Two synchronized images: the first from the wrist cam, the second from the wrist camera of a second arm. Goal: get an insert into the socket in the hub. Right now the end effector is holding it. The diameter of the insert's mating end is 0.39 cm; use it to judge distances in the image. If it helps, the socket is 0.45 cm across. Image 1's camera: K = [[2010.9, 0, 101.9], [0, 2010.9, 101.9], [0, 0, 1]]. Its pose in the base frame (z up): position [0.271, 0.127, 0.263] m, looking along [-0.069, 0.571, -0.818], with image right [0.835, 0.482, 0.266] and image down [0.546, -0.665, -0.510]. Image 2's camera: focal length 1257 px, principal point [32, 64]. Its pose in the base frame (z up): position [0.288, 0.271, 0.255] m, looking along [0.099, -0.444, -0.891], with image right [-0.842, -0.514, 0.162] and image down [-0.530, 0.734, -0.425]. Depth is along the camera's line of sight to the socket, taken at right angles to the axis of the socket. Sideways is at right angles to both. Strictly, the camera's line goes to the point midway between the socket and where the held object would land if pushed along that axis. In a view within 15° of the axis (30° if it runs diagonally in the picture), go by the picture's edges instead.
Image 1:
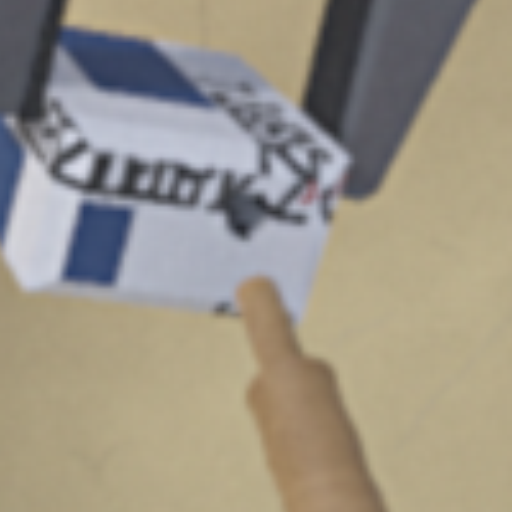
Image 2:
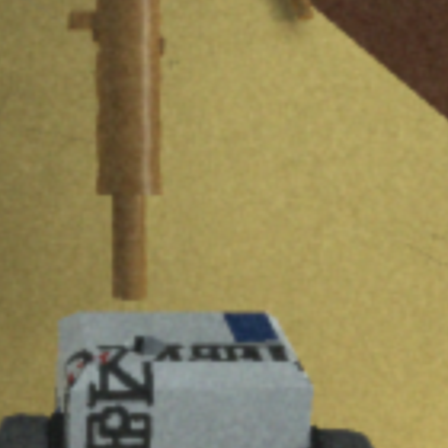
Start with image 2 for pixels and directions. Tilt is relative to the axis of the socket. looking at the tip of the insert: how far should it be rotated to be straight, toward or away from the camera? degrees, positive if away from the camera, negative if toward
+18°
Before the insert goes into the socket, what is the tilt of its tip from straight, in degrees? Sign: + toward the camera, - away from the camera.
+18°
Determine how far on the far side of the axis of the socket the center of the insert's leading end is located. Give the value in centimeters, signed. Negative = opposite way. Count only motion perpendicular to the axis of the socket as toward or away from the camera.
+0.53
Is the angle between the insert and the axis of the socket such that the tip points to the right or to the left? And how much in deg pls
right, 3°
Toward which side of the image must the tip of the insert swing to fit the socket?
Left
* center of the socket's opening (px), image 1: [249, 216]
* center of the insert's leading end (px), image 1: [255, 290]
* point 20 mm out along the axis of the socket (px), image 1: [335, 314]
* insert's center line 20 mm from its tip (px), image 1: [318, 464]
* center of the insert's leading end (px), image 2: [129, 298]
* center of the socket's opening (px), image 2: [145, 345]
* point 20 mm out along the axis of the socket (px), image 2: [154, 175]
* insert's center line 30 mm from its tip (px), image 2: [127, 36]
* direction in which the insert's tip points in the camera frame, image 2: [0.00, 1.00, -0.05]
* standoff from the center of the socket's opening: 0.30 cm
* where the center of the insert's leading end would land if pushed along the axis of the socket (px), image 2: [128, 322]
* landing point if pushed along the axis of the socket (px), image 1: [244, 276]
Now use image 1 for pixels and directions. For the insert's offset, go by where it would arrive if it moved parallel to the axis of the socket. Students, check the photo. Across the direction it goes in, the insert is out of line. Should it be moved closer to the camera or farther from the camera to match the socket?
Closer
